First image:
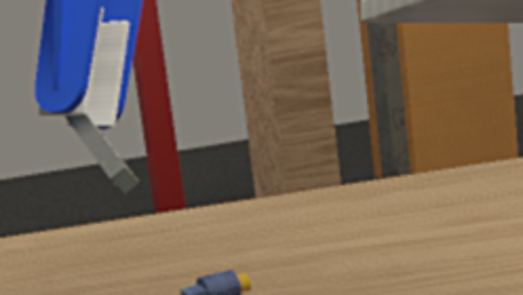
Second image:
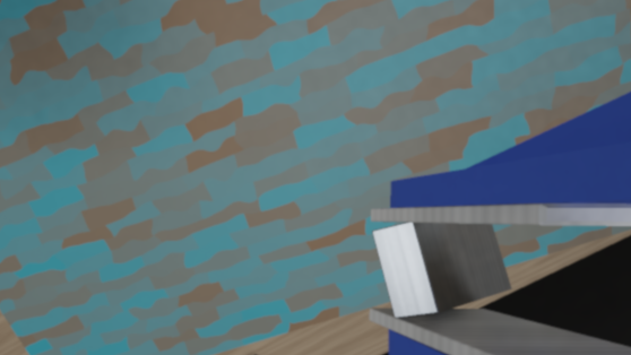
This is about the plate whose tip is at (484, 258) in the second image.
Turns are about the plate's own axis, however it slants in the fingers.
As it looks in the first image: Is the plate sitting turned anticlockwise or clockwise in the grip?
Clockwise
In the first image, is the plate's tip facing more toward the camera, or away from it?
Toward
